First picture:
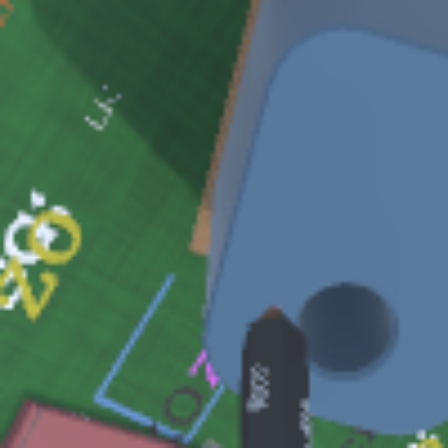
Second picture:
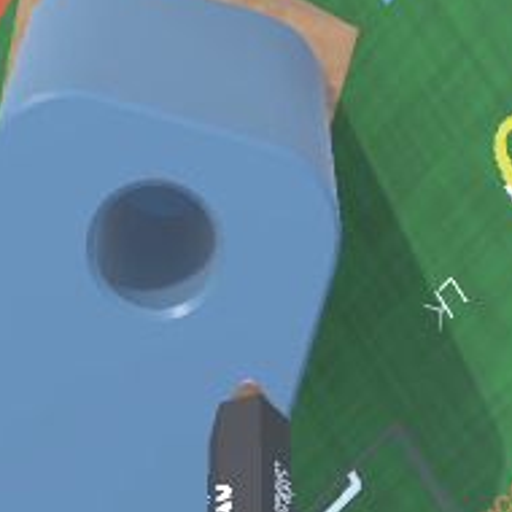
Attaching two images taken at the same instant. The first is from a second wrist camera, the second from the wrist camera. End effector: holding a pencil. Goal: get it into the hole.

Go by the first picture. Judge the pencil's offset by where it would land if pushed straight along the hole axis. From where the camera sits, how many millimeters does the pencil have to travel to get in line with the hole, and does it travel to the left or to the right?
11.0 mm, to the right

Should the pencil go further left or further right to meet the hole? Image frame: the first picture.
right

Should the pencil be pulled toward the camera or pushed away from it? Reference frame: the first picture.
pushed

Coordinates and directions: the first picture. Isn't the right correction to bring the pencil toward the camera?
No

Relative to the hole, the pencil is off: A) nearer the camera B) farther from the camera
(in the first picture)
A
